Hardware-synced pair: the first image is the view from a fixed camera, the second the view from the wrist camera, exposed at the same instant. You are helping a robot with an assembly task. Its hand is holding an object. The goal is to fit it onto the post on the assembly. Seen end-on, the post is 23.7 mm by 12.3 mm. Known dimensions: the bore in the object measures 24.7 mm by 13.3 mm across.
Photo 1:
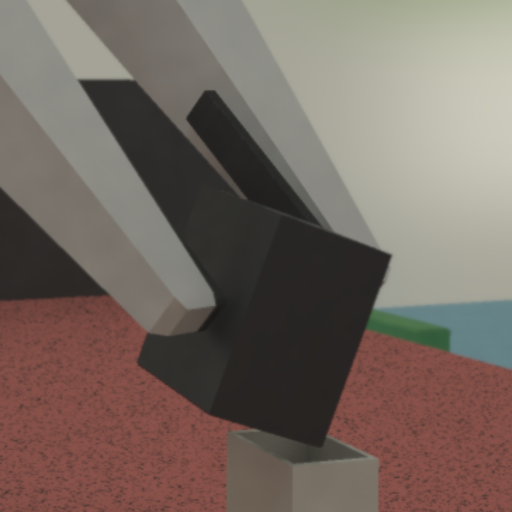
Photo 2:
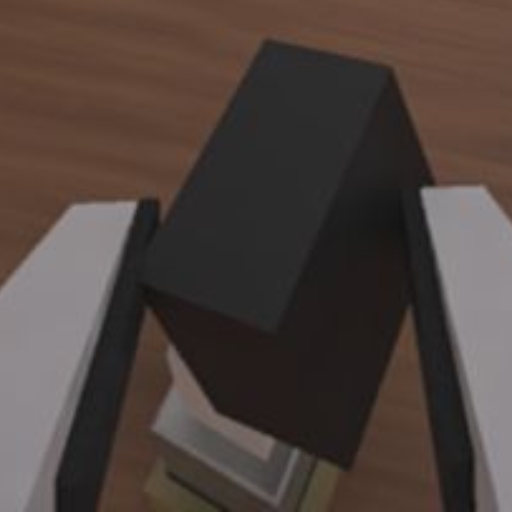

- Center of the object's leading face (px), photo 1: (225, 405)
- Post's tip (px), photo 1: (300, 444)
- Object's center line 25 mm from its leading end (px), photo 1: (289, 229)
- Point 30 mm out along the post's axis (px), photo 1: (303, 224)
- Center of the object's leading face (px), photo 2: (337, 305)
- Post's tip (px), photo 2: (261, 274)
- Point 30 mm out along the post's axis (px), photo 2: (249, 171)
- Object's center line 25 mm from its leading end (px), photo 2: (273, 175)
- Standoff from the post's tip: 6.0 mm
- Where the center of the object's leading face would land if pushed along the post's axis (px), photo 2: (337, 323)
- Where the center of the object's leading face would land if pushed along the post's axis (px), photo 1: (224, 449)
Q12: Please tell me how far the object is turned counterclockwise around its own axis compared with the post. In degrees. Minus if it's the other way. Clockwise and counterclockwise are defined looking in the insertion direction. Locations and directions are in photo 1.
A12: +1
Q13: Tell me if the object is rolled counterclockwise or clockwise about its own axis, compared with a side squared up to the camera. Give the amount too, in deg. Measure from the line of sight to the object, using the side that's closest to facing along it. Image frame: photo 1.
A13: Counterclockwise, 25 degrees
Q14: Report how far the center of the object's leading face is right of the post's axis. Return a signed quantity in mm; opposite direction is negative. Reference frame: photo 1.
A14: -10.2
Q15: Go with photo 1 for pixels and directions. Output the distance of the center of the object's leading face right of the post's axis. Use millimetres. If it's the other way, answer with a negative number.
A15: -10.2
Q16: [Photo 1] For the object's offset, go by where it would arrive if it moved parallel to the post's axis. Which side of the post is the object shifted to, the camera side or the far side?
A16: The camera side, 3.4 mm.
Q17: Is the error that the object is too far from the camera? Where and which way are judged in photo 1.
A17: No
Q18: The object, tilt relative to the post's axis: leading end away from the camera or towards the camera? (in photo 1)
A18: Towards
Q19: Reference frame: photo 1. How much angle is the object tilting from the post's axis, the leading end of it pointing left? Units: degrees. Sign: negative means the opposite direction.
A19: +20
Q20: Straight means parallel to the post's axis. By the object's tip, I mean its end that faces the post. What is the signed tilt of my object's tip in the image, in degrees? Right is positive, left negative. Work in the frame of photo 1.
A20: -20°
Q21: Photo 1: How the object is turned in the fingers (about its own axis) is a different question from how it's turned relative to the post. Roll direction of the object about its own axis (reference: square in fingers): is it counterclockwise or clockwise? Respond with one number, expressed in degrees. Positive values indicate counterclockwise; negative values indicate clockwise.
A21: -28
